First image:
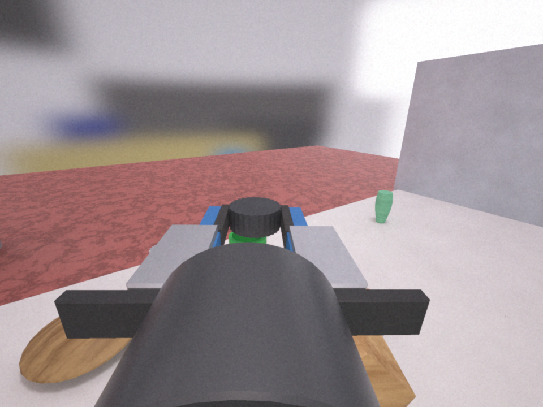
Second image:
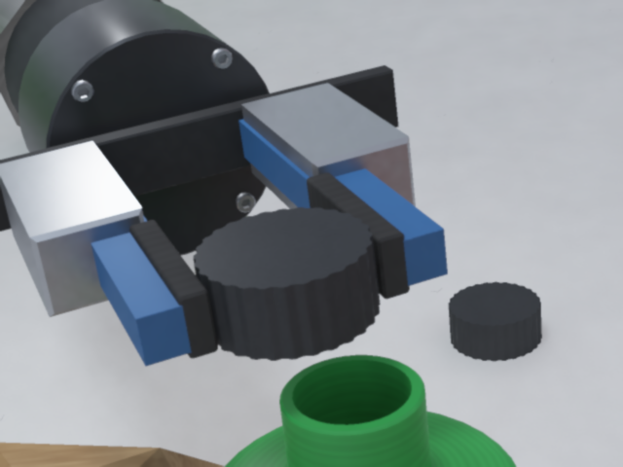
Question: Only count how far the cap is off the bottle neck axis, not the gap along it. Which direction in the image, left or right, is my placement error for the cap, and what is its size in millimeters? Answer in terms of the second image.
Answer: Left, 9.1 mm
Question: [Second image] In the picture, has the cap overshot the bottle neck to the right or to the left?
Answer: It has overshot to the left.
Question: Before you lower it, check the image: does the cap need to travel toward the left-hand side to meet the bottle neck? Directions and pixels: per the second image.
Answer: No
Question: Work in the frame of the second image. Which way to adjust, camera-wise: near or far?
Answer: Near.
